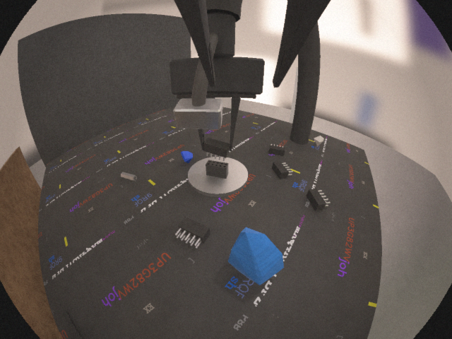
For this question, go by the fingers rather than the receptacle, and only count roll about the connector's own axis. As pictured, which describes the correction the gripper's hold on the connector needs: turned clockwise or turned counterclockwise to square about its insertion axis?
It needs to be turned counterclockwise.
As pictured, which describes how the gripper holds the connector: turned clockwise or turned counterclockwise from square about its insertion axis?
It's held turned clockwise from square.
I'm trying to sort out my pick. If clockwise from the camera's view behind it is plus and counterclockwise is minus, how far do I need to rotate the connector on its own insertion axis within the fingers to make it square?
-15.5°
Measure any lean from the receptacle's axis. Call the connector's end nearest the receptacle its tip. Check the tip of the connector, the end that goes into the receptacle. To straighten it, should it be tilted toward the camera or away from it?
Toward the camera
